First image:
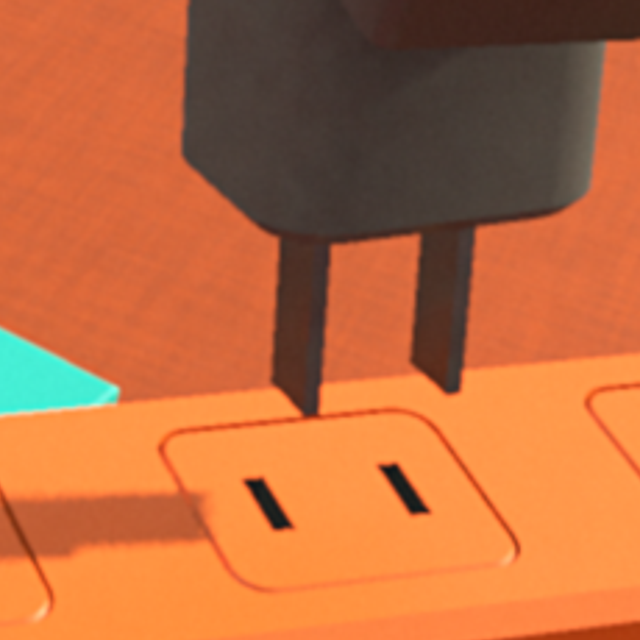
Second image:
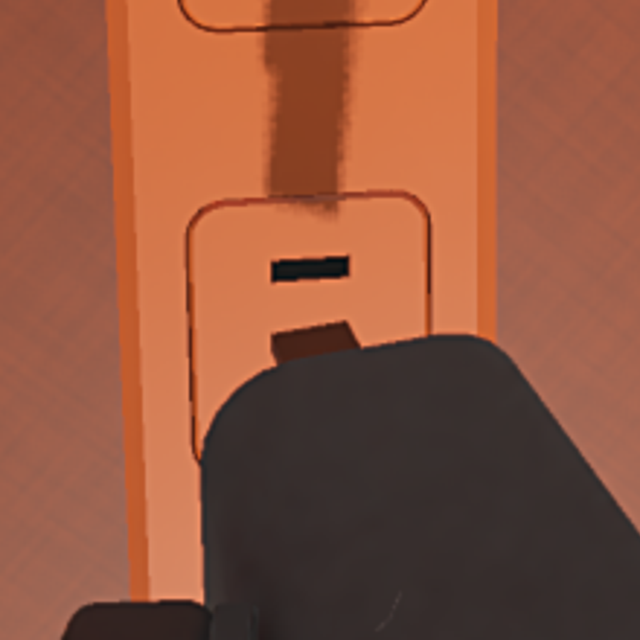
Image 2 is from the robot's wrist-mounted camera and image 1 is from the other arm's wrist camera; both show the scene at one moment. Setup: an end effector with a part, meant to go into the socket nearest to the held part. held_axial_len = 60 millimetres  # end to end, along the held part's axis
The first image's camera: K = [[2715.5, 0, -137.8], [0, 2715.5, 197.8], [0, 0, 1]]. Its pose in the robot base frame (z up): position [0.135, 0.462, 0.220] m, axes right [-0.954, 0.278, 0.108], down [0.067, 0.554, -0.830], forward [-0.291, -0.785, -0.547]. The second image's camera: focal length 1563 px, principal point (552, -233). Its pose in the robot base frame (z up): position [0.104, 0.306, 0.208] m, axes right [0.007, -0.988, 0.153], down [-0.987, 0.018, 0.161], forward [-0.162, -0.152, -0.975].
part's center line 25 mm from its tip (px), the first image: (386, 107)
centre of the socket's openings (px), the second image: (311, 336)
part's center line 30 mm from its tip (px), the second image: (410, 634)
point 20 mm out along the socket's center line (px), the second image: (312, 471)
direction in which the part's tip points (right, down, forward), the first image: [0.00, 0.92, 0.38]
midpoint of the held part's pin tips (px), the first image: (365, 391)
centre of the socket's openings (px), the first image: (336, 496)
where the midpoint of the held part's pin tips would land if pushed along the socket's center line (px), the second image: (309, 336)
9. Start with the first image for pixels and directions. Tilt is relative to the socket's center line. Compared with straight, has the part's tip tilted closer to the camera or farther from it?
Closer to the camera.
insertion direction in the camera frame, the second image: [-0.15, -0.16, 0.98]
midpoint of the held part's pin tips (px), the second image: (309, 407)
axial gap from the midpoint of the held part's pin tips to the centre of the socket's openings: 11.3 mm
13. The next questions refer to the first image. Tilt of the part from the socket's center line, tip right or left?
right
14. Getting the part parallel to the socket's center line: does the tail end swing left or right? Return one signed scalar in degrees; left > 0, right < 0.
-9
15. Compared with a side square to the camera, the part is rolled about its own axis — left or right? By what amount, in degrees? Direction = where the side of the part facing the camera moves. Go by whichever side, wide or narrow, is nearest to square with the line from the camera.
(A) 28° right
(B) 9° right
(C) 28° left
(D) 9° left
A
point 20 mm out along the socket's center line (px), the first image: (387, 304)
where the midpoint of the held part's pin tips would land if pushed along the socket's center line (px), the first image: (337, 497)
